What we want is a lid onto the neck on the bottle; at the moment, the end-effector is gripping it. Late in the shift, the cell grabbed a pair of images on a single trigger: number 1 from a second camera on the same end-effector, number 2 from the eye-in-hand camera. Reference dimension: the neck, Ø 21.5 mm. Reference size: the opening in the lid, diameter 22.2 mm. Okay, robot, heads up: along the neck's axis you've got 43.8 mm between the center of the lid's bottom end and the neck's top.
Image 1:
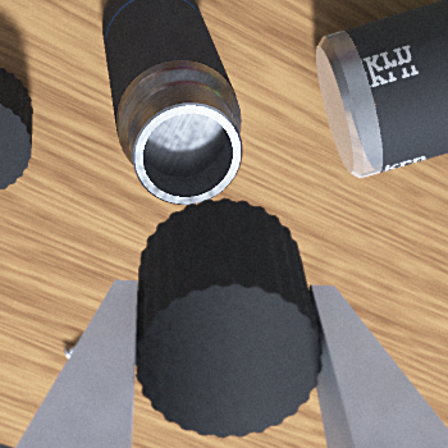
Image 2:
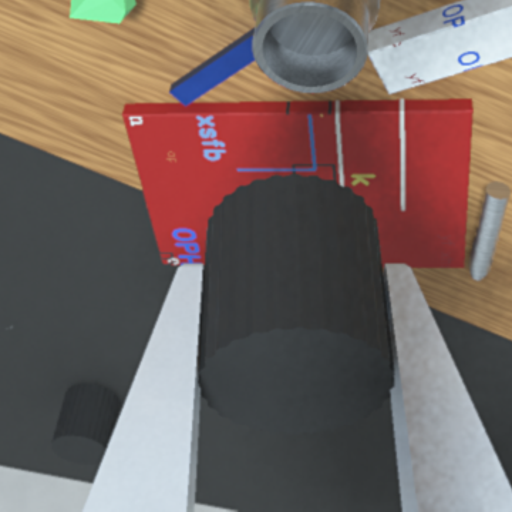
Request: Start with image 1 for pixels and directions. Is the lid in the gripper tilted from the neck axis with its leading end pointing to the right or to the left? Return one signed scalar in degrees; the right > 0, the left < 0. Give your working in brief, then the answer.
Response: Leading end at (219, 271)
20 mm back along its center line: (226, 342)
If it were straight, that would be at (239, 343)
The difference has a component of 12.8 px to the left
At about 7.08 px/mm, that's 12.8 / 7.08 = 1.8 mm
Its back end leans asin(1.8 / 20) = 5° that way, so its leading end points to the right
Answer: 5
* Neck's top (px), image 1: (188, 156)
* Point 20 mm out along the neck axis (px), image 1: (201, 202)
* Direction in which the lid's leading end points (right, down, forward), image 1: [0.02, -0.53, 0.85]
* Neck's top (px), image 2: (309, 50)
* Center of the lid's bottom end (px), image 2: (292, 232)
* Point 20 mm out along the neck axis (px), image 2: (302, 124)
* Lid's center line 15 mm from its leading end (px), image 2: (294, 316)
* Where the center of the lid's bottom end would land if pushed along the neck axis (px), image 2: (309, 50)
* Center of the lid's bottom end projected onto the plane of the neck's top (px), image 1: (188, 157)
